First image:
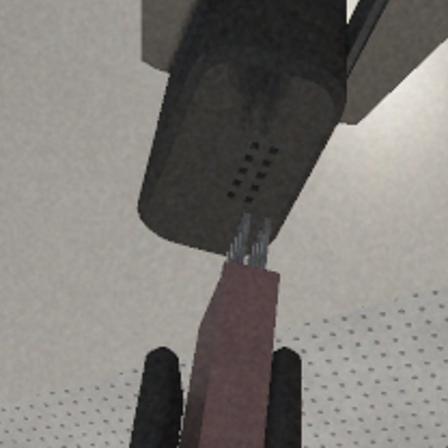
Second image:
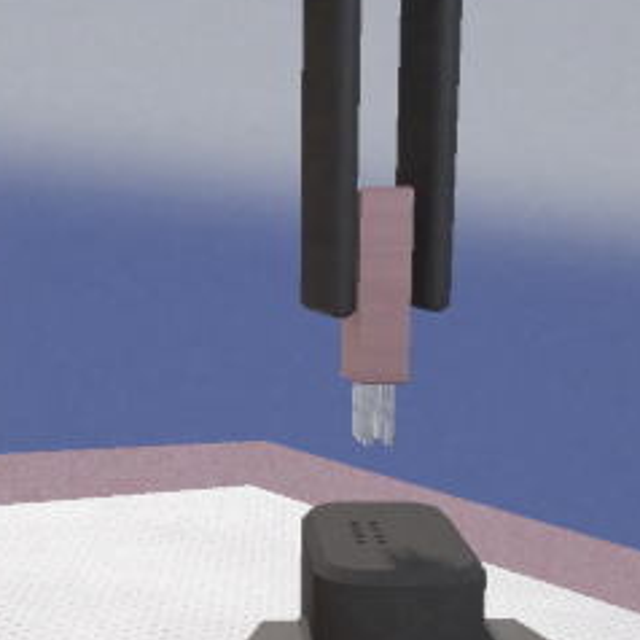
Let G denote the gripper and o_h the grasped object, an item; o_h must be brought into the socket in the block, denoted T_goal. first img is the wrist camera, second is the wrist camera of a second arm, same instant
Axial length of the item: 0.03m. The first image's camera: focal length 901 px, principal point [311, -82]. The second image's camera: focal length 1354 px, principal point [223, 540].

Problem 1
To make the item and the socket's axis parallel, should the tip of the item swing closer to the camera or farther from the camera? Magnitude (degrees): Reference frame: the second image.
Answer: 3° farther

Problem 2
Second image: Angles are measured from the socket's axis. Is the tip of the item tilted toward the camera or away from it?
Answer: toward

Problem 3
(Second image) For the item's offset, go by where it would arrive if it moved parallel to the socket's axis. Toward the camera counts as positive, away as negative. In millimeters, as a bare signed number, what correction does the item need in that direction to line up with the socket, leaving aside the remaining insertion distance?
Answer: -2

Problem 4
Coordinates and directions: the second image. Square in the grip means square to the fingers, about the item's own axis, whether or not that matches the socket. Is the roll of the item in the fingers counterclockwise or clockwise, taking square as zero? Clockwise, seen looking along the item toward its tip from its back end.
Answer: Clockwise

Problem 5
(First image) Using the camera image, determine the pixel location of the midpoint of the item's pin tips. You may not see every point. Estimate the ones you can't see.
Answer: [246, 242]

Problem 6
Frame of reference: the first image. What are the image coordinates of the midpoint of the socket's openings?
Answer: [251, 173]

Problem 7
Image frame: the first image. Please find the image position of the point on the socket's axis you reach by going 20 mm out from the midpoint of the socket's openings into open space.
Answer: [236, 307]

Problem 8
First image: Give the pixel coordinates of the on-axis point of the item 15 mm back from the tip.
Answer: [229, 362]

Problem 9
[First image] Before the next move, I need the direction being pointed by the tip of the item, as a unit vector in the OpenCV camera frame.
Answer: [0.06, -0.57, 0.82]

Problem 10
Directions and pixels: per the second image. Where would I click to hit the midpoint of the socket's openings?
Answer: [367, 531]

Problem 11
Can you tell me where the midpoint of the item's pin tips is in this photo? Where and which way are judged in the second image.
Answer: [371, 439]

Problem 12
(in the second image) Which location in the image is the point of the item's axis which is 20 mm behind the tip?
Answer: [375, 276]

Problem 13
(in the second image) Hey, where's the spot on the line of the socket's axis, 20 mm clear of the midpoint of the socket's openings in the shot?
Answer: [371, 375]

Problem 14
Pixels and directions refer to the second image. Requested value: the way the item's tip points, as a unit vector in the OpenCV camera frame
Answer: [0.00, 0.98, 0.19]

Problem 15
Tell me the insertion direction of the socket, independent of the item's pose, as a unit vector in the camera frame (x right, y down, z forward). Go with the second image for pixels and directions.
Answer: [0.00, 0.97, 0.25]

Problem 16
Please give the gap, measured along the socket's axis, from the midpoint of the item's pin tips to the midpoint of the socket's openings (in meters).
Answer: 0.012

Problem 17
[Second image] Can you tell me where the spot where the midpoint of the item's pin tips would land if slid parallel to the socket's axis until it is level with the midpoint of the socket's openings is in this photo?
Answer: [369, 534]

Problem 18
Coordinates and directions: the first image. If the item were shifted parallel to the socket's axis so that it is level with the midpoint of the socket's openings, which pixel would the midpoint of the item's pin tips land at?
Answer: [255, 165]
